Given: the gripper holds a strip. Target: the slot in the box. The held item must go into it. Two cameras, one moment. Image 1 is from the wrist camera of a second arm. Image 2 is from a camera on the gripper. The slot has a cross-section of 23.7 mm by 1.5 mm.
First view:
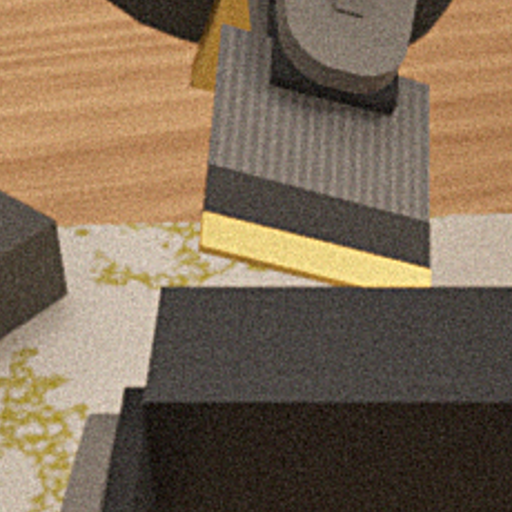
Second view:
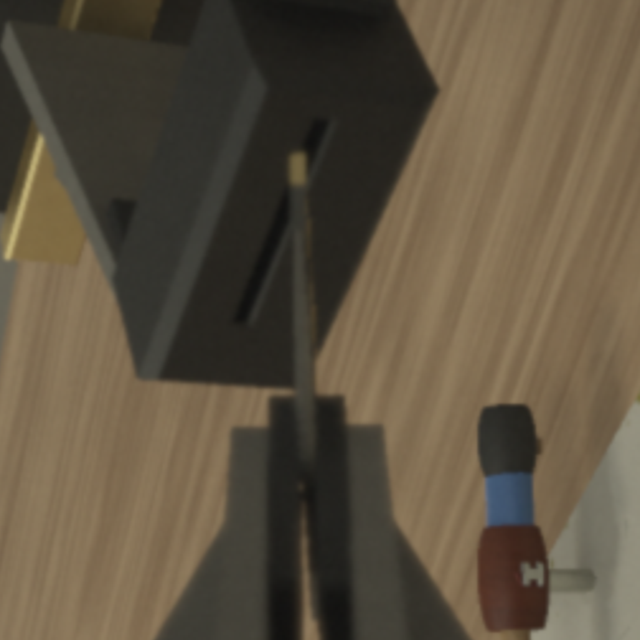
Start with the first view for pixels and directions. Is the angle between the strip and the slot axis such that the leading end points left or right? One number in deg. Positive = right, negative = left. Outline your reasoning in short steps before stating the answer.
Leading end at [316, 277]
20 mm back along its center line: [324, 121]
If it were straight, that would be at [321, 156]
The difference has a component of 1.6 px right
At about 9.65 px/mm, that's 1.6 / 9.65 = 0.2 mm
Its rear end leans asin(0.2 / 20) = 1° that way, so its leading end points left
Answer: -1

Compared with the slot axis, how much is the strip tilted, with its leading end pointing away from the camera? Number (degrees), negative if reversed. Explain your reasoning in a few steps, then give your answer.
Leading end at [316, 277]
20 mm back along its center line: [324, 121]
If it were straight, that would be at [321, 156]
The difference has a component of 38.1 px closer to the camera
At about 8.06 px/mm, that's 38.1 / 8.06 = 4.7 mm
Its rear end leans asin(4.7 / 20) = 14° that way, so its leading end points farther from the camera
Answer: 14

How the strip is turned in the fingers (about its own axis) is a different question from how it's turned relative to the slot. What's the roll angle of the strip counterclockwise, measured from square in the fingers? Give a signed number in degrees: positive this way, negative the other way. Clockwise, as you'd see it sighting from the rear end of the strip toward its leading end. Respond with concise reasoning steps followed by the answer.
Across its leading end, its midline runs from [199, 248] to [428, 305]
Square in the fingers, that would run from [198, 251] to [430, 303]
So it's rolled about 2° counterclockwise
Answer: 2

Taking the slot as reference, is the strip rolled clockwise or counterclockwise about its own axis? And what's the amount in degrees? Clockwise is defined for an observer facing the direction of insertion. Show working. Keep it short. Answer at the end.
Across its leading end, its midline runs from [199, 248] to [428, 305]
Matched to the slot, that would run from [195, 276] to [438, 279]
So it's rolled about 22° counterclockwise
Answer: Counterclockwise, 22 deg
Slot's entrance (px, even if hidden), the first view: [341, 339]
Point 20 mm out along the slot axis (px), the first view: [344, 208]
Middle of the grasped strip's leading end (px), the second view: [304, 266]
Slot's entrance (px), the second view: [280, 228]
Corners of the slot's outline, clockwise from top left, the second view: [315, 120], [332, 122], [248, 325], [233, 323]
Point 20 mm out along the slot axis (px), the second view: [337, 385]
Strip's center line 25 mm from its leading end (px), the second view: [307, 477]
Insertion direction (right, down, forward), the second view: [-0.24, -0.72, 0.66]
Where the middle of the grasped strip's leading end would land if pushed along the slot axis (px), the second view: [282, 205]
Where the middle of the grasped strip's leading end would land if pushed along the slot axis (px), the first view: [314, 333]
